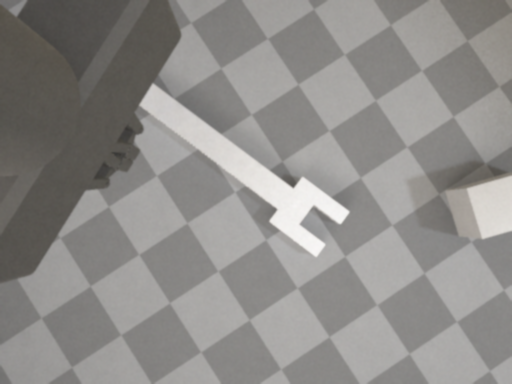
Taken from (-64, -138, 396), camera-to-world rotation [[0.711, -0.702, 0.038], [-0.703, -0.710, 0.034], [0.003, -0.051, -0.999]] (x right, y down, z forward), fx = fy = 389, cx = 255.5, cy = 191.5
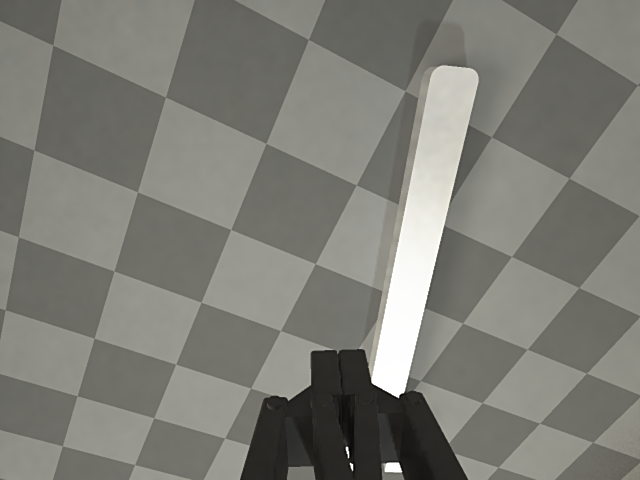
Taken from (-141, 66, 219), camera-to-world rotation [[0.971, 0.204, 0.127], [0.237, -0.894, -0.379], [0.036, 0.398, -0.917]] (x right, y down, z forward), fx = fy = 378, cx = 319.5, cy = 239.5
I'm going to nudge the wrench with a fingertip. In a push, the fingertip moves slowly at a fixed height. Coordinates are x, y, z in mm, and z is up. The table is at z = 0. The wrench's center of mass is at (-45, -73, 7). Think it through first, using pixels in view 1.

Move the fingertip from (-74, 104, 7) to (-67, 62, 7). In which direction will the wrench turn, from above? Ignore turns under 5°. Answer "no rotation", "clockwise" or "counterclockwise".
Center of mass: (223, 152)
Path: (81, 49) to (114, 73)
The line of the push goes through the center of mass.
That leaves almost no lever to turn it.
Answer: no rotation
